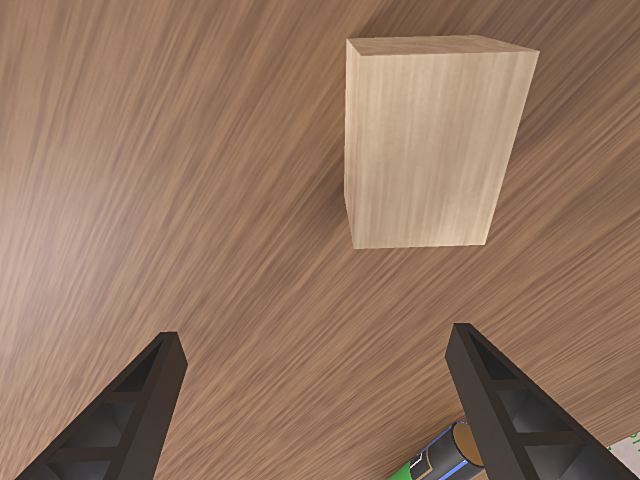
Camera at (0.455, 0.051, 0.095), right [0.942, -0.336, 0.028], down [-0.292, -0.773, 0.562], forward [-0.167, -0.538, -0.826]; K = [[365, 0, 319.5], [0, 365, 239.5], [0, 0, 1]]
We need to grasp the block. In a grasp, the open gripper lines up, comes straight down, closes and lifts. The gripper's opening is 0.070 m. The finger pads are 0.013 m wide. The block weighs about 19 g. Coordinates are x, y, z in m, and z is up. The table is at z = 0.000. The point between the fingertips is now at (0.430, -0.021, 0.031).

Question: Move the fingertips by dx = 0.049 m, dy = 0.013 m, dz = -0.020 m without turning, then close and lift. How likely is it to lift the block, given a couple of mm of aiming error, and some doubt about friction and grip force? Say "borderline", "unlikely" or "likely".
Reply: borderline

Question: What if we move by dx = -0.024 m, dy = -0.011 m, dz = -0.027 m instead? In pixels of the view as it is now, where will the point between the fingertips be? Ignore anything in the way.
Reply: (262, 319)

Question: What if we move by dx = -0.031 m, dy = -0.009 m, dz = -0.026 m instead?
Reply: (241, 322)

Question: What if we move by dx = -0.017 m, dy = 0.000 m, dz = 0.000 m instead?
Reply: (257, 359)

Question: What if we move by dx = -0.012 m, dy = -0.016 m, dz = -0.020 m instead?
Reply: (298, 335)

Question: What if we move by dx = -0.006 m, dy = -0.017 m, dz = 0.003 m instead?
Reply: (318, 396)

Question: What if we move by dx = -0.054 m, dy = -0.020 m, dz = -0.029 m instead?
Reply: (199, 351)
